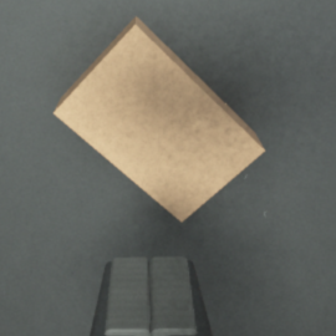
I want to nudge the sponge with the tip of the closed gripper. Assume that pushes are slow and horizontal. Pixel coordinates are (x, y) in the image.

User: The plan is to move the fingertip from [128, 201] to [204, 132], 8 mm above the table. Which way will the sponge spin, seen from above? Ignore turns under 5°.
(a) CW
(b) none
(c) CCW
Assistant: c
